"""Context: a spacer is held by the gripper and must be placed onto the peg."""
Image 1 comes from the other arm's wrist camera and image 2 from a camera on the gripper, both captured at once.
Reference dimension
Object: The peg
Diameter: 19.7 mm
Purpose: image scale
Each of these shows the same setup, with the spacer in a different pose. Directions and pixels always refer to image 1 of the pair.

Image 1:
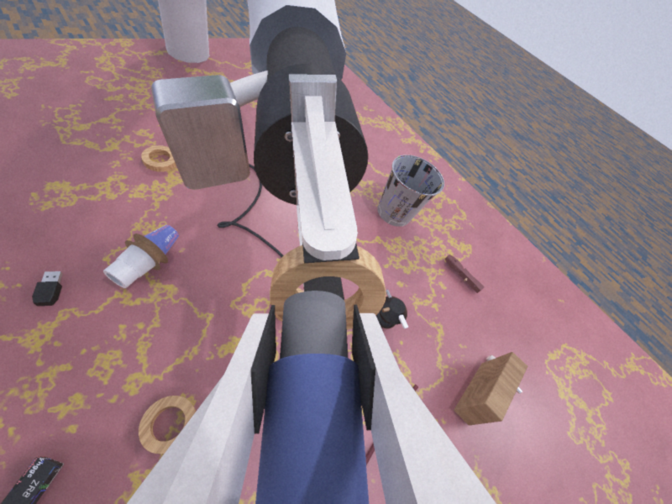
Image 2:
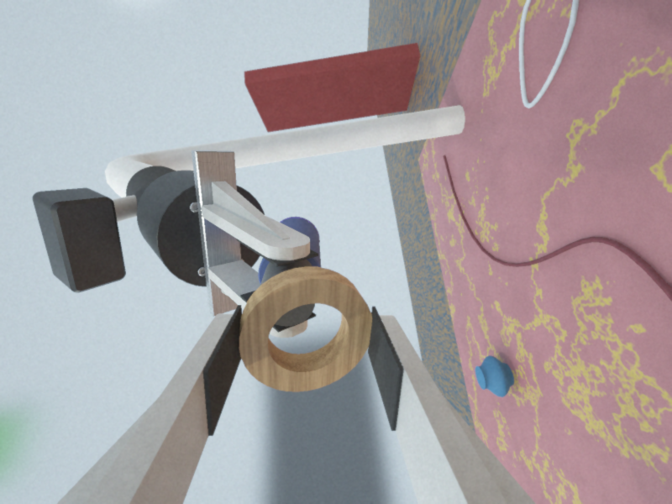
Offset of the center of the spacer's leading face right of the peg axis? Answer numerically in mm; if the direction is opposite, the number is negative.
4.5
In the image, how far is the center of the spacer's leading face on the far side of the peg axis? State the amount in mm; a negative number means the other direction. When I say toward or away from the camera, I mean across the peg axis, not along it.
6.7
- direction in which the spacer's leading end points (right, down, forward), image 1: [0.04, 0.67, -0.74]

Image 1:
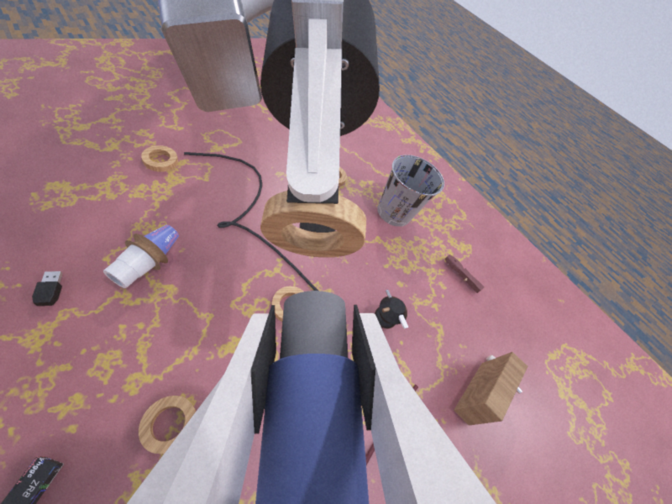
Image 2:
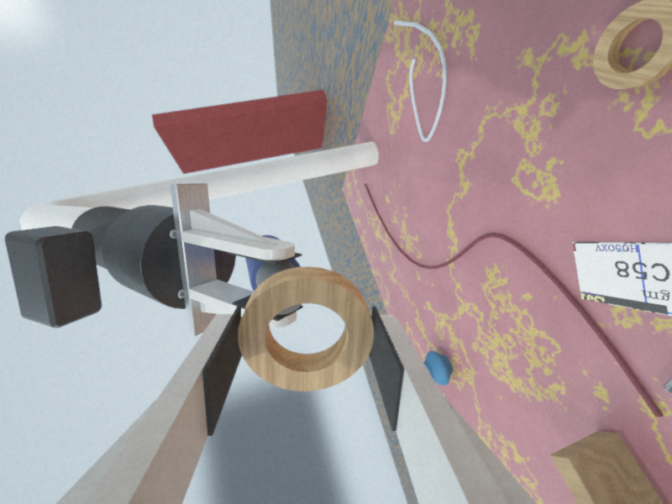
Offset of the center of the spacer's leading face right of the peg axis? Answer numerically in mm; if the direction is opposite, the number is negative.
-1.0
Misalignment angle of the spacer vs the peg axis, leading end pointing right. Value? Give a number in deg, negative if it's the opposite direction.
-7
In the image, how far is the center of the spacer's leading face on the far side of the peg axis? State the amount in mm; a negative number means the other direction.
2.8
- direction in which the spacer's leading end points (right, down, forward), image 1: [-0.10, 0.92, -0.39]

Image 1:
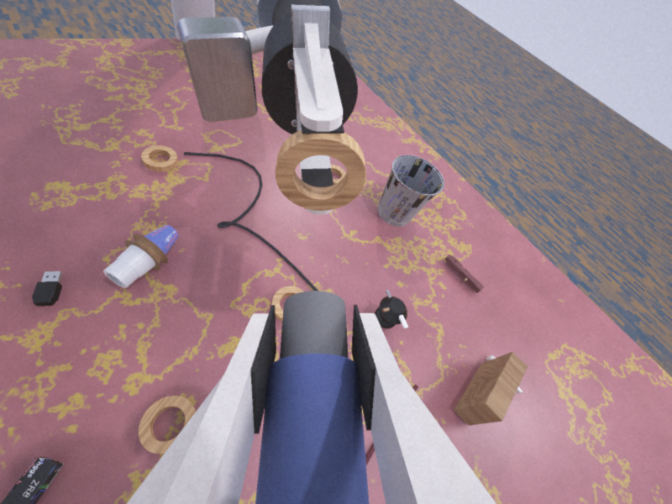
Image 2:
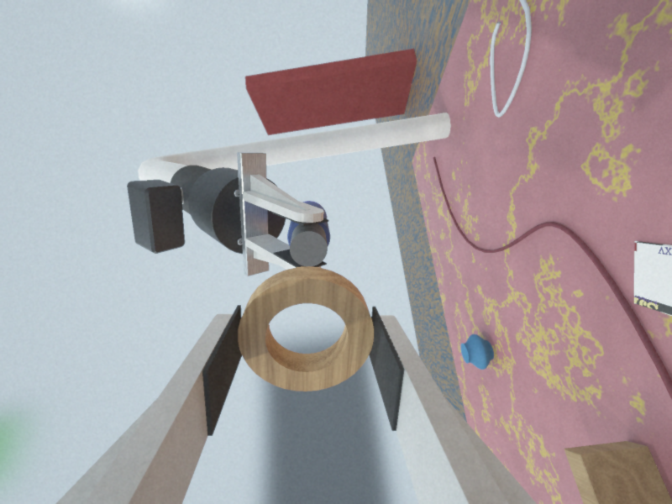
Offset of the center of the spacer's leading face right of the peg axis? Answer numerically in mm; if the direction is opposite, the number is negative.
2.3
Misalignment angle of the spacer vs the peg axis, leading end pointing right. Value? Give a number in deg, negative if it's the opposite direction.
0
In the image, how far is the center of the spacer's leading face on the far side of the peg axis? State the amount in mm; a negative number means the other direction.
0.2
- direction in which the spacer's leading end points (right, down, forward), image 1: [0.03, 0.80, -0.60]

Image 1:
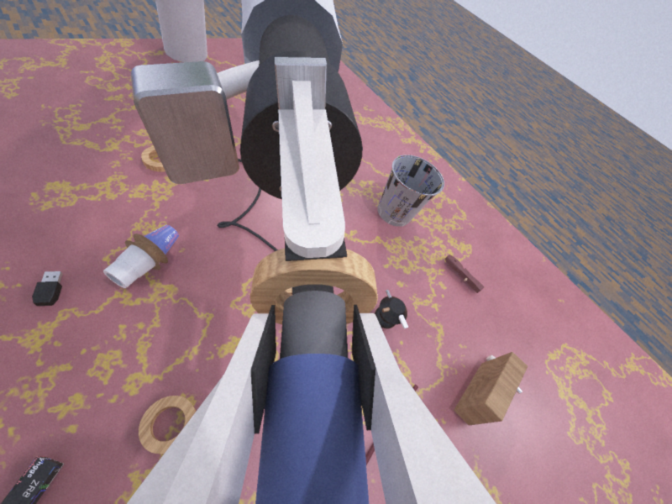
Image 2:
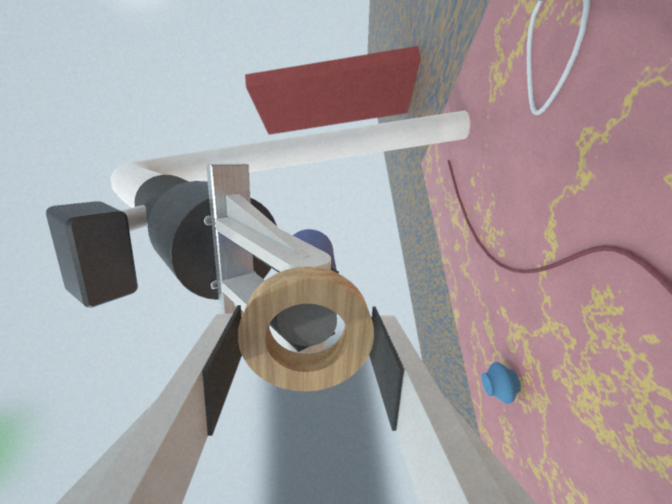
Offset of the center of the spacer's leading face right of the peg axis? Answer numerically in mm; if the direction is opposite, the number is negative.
0.0
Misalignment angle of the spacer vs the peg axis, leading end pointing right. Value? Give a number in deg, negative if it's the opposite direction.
0
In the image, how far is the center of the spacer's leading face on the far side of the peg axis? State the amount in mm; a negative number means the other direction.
0.0
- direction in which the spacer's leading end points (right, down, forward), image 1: [0.03, 0.80, -0.60]
